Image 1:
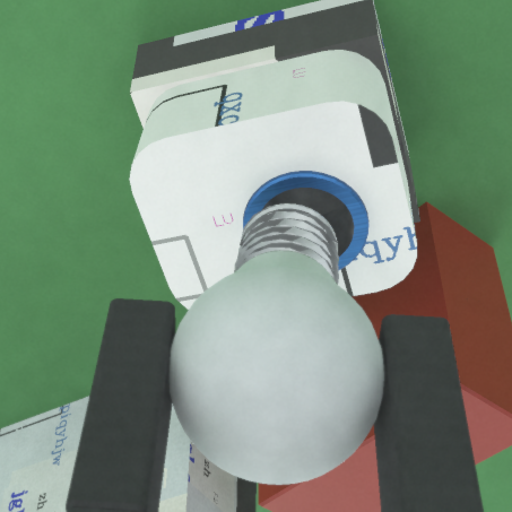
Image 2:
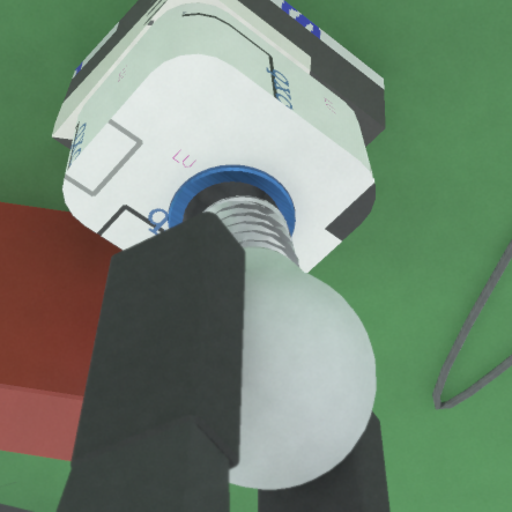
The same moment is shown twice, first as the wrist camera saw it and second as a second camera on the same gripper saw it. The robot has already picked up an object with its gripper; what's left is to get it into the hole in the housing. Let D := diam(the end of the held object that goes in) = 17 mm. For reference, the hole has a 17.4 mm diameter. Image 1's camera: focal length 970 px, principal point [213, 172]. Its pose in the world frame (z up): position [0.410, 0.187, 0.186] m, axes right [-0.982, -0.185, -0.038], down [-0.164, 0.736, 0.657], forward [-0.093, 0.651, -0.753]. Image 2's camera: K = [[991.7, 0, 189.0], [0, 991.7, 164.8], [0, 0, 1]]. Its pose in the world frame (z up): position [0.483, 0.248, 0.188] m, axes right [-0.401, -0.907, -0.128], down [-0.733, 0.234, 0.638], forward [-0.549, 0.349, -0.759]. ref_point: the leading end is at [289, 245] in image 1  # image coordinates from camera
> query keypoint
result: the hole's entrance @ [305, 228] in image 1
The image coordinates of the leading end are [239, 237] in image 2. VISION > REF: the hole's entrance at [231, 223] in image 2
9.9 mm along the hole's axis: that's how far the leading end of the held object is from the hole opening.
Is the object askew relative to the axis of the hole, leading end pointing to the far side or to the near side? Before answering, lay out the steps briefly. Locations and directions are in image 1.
Leading end at [289, 245]
50 mm back along its center line: [268, 442]
If it were straight, that would be at [279, 473]
The difference has a component of 28.3 px to the near side
At about 5.68 px/mm, that's 28.3 / 5.68 = 5.0 mm
Its back end leans asin(5.0 / 50) = 6° that way, so its leading end points to the far side
Answer: Far side

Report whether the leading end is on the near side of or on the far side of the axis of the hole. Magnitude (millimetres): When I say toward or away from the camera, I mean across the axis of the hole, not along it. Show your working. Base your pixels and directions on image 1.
Image 1: leading end at [289, 245], hole at [305, 228]
Image 2: leading end at [239, 237], hole at [231, 223]
Let g be the gap along the axis, d the offset away from image 1's camera, and s the offset to the right in image 1
s ≈ -2.7 mm
In image 1 it looks 2.9 mm out along the axis: 0.56 g + 0.83 d + 0.01 s = 2.9
In image 2 it looks 1.2 mm across the axis (right is positive): -0.84 d + 0.54 s = 1.2
Solving: g = 9.9 mm, d = -3.2 mm
Answer: Near side, 3.2 mm

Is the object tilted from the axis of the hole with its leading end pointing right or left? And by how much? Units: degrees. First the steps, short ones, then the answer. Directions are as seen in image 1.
Leading end at [289, 245]
50 mm back along its center line: [268, 442]
If it were straight, that would be at [279, 473]
The difference has a component of 11.8 px left
At about 8.04 px/mm, that's 11.8 / 8.04 = 1.5 mm
Its back end leans asin(1.5 / 50) = 2° that way, so its leading end points right
Answer: Right, 2°

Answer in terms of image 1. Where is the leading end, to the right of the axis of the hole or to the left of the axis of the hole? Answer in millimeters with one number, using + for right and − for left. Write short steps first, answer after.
Leading end at [289, 245], hole at [305, 228]
Gap along the axis ≈ 9.9 mm
Pushed straight in, it lands at [290, 213]
Its miss has a component of 15.1 px left
Scale that way ≈ 5.6 px/mm
Offset = 15.1 / 5.6 = 2.7 mm
Answer: -2.7
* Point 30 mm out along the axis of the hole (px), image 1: [303, 338]
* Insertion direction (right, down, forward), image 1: [0.09, -0.51, 0.85]
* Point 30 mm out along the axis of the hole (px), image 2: [236, 337]
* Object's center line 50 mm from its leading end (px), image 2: [279, 450]
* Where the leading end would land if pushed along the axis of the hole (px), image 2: [237, 204]
